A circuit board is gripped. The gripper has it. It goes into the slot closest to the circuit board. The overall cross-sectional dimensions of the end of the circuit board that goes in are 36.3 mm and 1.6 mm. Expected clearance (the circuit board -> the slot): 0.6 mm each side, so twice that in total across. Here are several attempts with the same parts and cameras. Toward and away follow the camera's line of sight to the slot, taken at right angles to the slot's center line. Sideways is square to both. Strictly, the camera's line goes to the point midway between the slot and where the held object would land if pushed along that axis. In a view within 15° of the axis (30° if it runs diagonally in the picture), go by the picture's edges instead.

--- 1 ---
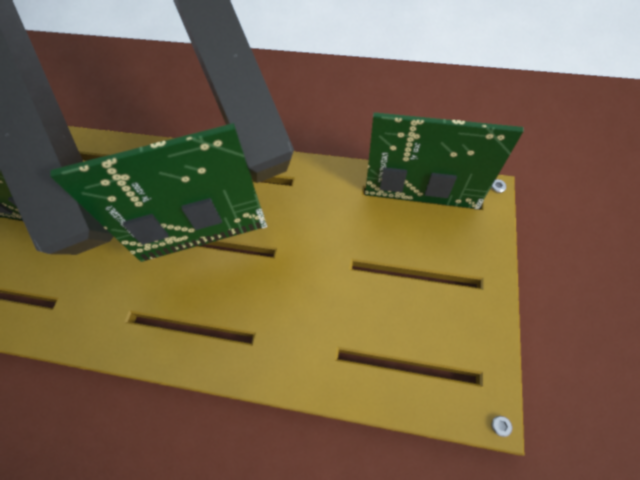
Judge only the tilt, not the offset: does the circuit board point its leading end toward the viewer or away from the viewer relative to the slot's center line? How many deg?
0°
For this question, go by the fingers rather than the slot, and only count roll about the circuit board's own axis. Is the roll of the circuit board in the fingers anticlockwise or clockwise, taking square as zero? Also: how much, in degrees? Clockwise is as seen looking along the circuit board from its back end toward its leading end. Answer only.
Clockwise, 8°
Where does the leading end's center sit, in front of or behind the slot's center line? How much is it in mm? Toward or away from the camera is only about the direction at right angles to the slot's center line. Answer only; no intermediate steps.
In front, 4.3 mm
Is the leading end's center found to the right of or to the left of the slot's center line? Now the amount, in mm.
Left, 2.5 mm
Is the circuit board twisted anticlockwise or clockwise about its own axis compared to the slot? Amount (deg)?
Anticlockwise, 27°
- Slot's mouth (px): [216, 244]
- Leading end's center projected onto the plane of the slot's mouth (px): [215, 258]

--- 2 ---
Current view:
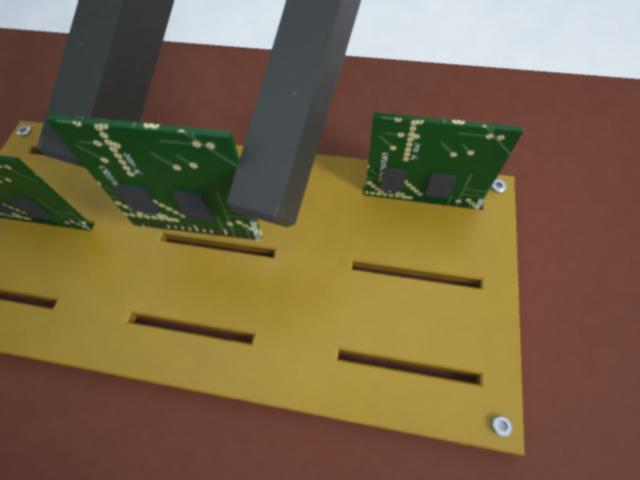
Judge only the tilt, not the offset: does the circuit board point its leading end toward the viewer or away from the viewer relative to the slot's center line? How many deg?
0°
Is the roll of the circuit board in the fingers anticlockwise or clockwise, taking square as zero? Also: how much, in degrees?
Anticlockwise, 11°
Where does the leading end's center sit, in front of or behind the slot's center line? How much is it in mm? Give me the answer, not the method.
In front, 2.7 mm
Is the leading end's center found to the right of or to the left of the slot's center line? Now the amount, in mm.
Left, 2.5 mm
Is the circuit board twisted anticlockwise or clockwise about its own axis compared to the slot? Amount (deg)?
Anticlockwise, 2°
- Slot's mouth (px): [216, 244]
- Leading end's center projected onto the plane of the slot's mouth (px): [213, 255]

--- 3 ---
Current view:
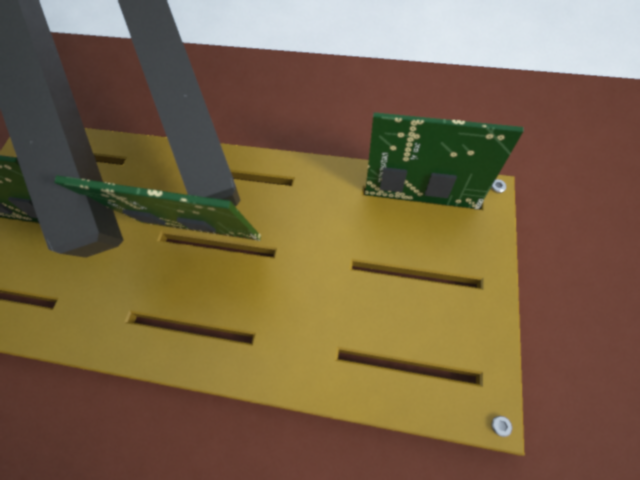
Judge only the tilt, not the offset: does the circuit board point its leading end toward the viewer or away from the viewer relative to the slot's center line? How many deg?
Away, 16°
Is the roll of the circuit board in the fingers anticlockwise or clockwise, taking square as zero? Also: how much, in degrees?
Clockwise, 30°
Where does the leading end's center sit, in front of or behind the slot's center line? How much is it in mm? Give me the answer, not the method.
Behind, 2.5 mm
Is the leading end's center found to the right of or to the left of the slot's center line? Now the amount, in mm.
Left, 1.5 mm
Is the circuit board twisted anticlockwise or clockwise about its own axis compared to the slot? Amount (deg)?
Anticlockwise, 1°
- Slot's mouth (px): [216, 244]
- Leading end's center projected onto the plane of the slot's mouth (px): [208, 241]

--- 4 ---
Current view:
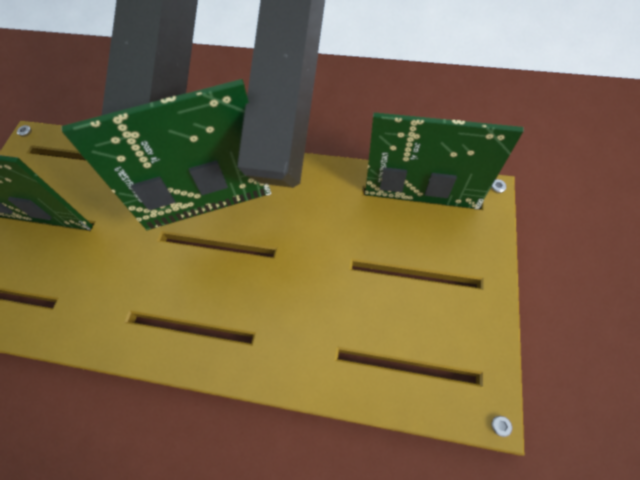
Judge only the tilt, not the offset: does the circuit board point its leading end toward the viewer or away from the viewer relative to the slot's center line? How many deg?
Away, 1°
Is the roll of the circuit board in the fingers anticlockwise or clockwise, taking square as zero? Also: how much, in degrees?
Anticlockwise, 29°
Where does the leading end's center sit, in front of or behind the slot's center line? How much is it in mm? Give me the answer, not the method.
Behind, 2.4 mm
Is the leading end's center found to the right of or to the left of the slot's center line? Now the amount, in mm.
Right, 3.2 mm
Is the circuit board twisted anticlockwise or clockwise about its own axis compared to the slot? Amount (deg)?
Anticlockwise, 29°
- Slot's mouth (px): [216, 244]
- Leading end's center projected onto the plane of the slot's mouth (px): [222, 233]

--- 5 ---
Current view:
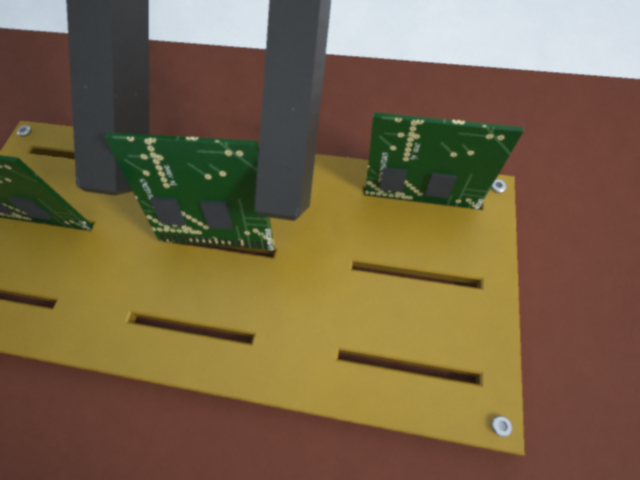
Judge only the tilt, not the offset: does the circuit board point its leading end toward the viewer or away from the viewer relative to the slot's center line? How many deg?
Toward, 8°
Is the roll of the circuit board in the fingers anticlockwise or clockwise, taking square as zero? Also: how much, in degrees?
Anticlockwise, 5°
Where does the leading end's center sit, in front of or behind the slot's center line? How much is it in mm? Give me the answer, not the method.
In front, 0.6 mm
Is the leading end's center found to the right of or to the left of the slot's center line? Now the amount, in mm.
0.0 mm
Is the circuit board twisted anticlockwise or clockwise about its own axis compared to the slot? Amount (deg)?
Anticlockwise, 5°
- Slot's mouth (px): [216, 244]
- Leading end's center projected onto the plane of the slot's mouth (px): [217, 245]

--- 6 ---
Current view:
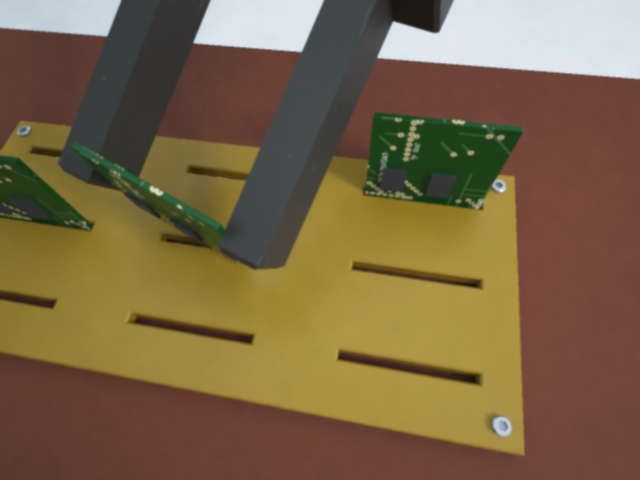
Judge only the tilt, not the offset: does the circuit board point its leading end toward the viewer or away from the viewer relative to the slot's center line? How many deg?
Away, 14°
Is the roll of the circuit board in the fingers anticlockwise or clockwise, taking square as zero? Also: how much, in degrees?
Clockwise, 1°
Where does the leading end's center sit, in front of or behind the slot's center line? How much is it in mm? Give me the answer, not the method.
Behind, 4.6 mm
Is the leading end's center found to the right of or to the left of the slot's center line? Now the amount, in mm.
Left, 4.5 mm
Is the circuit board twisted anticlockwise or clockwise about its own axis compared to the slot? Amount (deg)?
Clockwise, 19°
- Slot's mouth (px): [216, 244]
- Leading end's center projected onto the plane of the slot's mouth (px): [196, 241]

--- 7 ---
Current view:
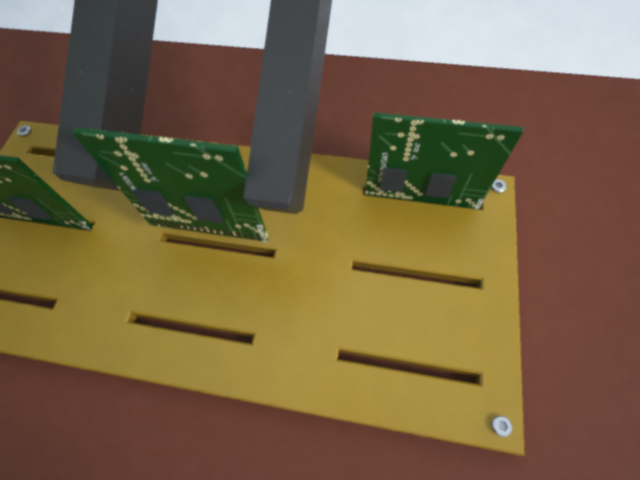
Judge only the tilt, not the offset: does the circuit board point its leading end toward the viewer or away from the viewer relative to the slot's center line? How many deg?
0°
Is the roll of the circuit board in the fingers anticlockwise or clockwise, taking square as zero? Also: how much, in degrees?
0°
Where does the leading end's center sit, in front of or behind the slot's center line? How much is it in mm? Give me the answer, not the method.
0.0 mm
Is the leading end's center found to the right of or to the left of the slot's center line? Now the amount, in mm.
0.0 mm
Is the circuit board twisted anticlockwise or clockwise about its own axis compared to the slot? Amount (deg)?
0°
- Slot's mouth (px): [216, 244]
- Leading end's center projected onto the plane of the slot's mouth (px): [216, 244]

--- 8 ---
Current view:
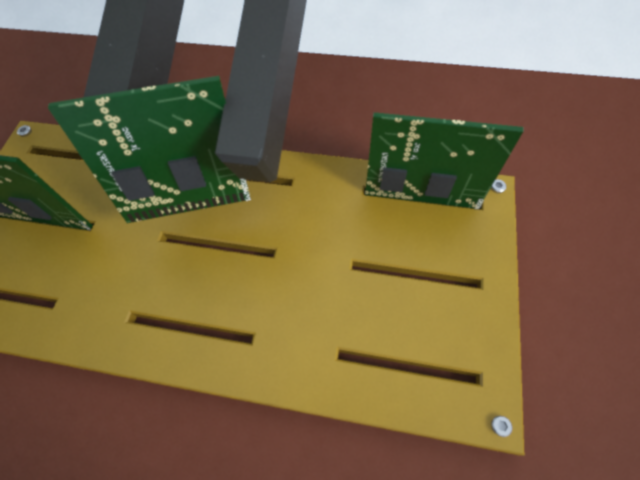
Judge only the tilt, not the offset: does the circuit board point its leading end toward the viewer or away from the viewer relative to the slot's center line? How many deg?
Toward, 6°
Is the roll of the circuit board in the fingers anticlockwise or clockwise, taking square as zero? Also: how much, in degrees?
Anticlockwise, 24°
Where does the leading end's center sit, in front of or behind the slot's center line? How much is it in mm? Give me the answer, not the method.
Behind, 8.1 mm
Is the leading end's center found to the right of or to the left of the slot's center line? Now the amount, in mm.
Left, 1.4 mm
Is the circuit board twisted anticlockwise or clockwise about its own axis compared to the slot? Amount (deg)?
Anticlockwise, 24°
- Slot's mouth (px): [216, 244]
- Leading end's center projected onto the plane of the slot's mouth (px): [201, 228]
